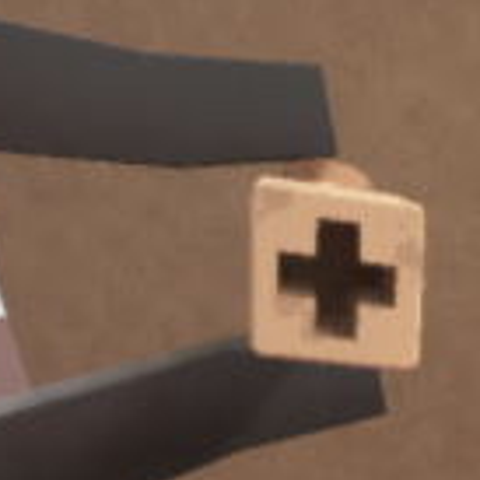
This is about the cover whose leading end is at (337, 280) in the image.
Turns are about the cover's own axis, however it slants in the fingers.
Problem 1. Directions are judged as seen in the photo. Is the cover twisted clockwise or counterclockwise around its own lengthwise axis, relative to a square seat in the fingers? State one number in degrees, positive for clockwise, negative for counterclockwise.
13
